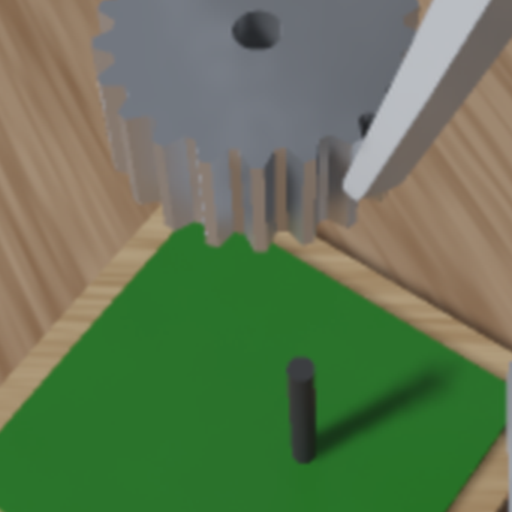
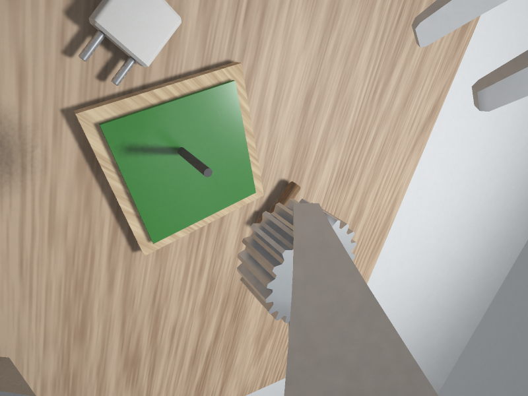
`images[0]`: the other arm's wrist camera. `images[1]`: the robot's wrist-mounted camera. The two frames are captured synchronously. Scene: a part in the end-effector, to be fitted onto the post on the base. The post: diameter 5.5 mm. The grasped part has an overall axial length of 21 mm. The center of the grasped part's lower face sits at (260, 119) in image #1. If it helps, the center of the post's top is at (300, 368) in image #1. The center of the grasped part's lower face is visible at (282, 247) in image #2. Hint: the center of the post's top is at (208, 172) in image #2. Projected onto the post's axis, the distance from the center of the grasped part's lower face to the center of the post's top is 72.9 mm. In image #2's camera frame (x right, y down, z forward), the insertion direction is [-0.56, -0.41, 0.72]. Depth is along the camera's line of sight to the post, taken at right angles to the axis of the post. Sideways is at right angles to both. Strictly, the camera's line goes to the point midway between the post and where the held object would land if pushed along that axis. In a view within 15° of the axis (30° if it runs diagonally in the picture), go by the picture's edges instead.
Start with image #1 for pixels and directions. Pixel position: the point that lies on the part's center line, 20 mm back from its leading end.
(258, 33)

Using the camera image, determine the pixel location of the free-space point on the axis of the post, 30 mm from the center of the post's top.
(298, 290)

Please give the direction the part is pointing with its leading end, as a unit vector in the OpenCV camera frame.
[-0.06, 0.50, 0.86]

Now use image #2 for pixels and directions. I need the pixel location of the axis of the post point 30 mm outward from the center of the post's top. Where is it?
(233, 193)

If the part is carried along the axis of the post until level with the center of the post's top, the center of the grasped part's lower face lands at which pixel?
(209, 183)

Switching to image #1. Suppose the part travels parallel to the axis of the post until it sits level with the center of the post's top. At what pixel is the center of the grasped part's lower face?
(275, 346)

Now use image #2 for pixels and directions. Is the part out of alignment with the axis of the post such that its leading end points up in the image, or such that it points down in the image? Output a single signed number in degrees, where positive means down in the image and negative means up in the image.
1

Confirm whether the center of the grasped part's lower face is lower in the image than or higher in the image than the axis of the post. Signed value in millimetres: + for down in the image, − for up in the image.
4.5

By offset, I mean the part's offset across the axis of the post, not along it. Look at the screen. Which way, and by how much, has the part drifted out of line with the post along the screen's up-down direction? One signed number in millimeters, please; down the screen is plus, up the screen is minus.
+4.5 mm

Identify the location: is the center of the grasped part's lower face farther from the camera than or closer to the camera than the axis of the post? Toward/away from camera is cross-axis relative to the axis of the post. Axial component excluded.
Farther

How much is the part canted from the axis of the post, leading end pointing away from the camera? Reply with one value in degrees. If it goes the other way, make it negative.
1

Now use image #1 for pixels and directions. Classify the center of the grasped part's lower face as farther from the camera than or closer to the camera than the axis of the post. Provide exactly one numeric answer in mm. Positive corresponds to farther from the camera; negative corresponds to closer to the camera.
5.2

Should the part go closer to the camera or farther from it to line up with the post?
Closer
